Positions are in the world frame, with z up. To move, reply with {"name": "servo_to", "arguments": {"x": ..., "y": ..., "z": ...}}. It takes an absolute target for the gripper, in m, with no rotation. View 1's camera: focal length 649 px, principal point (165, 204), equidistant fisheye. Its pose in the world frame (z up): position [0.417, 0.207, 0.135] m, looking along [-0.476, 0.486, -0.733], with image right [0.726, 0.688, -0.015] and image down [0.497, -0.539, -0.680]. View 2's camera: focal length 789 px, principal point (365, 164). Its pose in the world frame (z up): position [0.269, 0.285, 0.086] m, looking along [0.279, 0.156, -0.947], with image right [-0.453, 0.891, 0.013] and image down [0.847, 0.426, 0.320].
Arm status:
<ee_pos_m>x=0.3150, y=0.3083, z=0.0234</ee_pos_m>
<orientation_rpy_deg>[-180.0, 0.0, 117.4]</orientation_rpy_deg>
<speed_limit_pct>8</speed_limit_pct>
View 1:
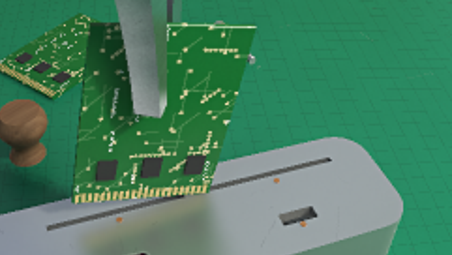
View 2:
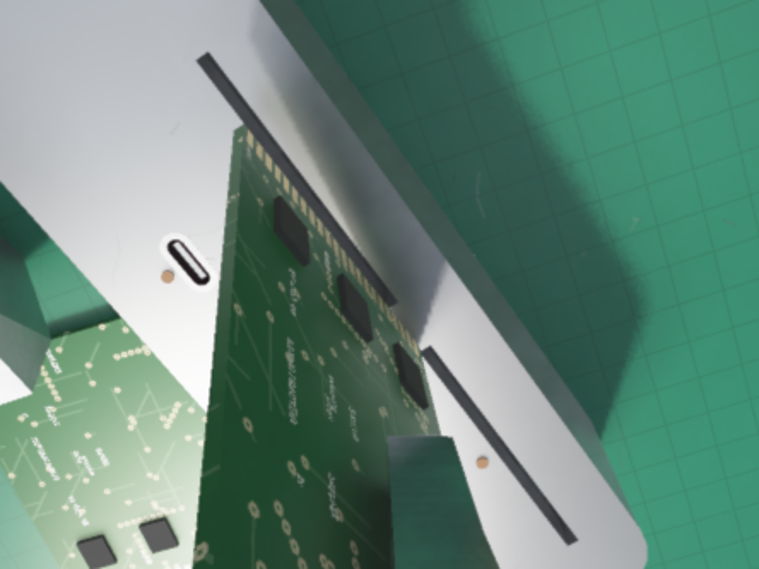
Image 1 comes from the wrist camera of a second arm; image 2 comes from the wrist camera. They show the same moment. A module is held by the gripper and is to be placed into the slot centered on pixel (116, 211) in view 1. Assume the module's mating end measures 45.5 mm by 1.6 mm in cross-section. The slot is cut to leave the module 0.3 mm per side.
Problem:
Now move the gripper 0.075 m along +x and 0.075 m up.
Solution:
{"name": "servo_to", "arguments": {"x": 0.3900, "y": 0.3083, "z": 0.0984}}
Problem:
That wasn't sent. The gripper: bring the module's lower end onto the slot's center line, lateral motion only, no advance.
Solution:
{"name": "servo_to", "arguments": {"x": 0.3105, "y": 0.3008, "z": 0.0234}}
